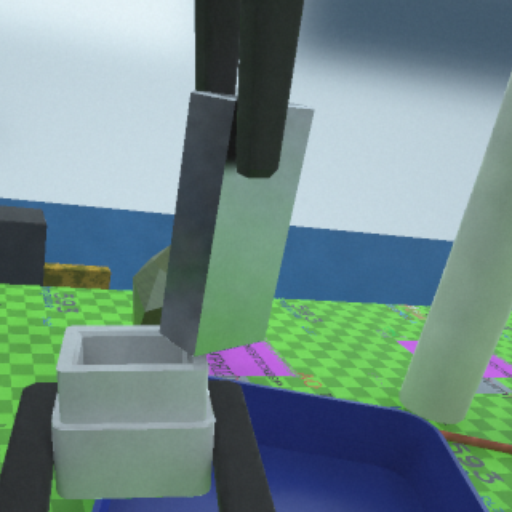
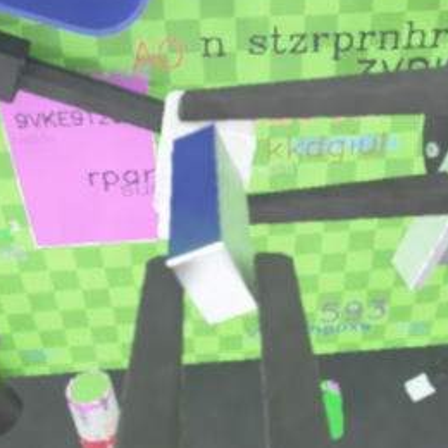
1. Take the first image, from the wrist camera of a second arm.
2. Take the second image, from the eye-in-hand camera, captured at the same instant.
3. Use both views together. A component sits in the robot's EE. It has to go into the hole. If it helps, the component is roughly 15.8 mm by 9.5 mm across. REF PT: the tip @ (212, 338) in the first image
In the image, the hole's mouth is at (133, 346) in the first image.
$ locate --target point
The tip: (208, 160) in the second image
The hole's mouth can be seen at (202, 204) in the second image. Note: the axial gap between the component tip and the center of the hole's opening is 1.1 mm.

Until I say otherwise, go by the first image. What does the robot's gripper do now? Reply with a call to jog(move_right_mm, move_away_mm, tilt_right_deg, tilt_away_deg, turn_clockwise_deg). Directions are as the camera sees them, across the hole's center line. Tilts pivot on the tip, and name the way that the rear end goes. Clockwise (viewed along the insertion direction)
jog(-13.4, -1.8, -6, 0, 33)

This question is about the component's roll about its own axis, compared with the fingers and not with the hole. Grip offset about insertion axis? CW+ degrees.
-22.7°

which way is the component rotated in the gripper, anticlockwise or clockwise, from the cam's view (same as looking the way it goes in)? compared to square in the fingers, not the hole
anticlockwise
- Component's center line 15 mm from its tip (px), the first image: (227, 253)
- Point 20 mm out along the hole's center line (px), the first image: (132, 229)
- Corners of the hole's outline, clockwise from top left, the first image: (82, 332), (183, 332), (188, 361), (76, 362)
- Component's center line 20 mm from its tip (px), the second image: (211, 219)
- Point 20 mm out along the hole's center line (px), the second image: (202, 271)
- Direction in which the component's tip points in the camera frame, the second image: [-0.09, -0.62, 0.78]
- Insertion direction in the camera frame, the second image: [-0.06, -0.70, 0.71]
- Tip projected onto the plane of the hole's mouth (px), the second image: (208, 157)
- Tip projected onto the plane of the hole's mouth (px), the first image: (212, 343)
